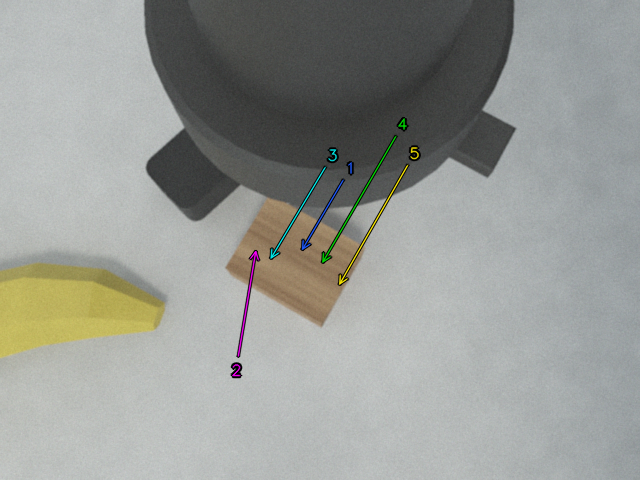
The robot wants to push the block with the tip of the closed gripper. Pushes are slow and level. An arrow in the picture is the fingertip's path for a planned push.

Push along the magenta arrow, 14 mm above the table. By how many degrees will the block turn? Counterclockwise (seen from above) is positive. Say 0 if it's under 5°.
-43
